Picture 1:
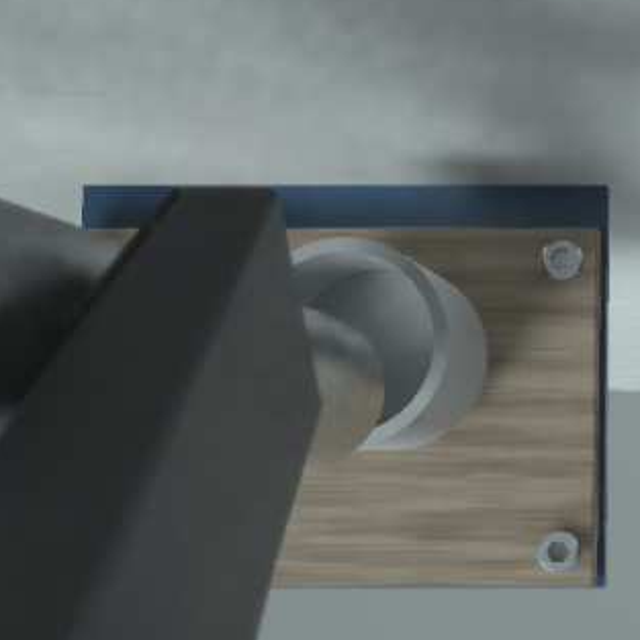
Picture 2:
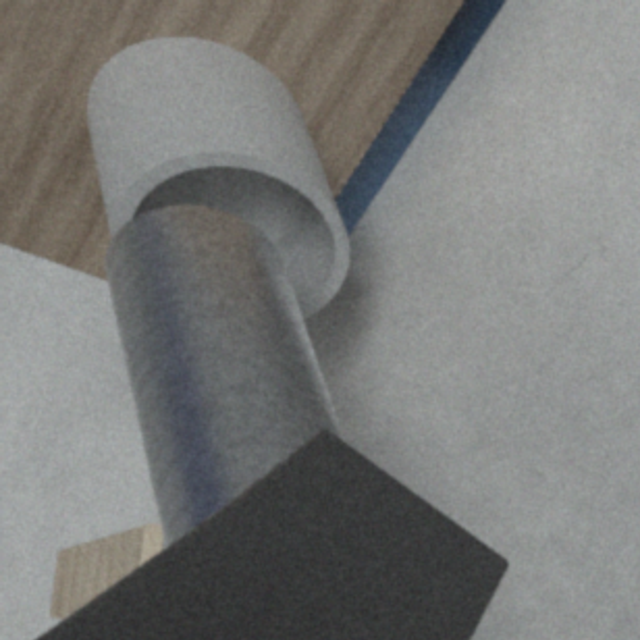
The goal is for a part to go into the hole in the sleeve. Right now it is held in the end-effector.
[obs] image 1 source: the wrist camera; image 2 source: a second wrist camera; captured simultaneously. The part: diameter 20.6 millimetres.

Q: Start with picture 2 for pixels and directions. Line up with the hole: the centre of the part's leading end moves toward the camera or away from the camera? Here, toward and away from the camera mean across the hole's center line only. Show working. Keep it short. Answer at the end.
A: Picture 2: tip at (199, 274), hole at (237, 249)
Picture 1: tip at (305, 390), hole at (341, 342)
Let g be the gap along the axis, d the offset away from picture 2's camera, and s the offset to the right in picture 2
s ≈ -5.5 mm
In picture 2 it looks 2.7 mm out along the axis: 0.58 g + 0.81 d + 0.02 s = 2.7
In picture 1 it looks 2.5 mm out along the axis: 0.3 g - 0.6 d + 0.74 s = 2.5
Solving: g = 11.9 mm, d = -5.0 mm
=> away
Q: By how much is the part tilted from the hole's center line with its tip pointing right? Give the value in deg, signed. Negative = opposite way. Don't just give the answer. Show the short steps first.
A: Tip at (199, 274)
30 mm back along its center line: (243, 430)
If it were straight, that would be at (240, 431)
The difference has a component of 3.3 px right
At about 9.42 px/mm, that's 3.3 / 9.42 = 0.4 mm
Its rear end leans asin(0.4 / 30) = 1° that way, so its tip points left
=> -1
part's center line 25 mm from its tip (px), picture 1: (229, 378)
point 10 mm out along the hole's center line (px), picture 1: (319, 335)
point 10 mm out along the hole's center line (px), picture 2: (250, 293)
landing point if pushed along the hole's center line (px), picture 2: (185, 221)
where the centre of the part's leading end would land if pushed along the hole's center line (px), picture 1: (333, 394)
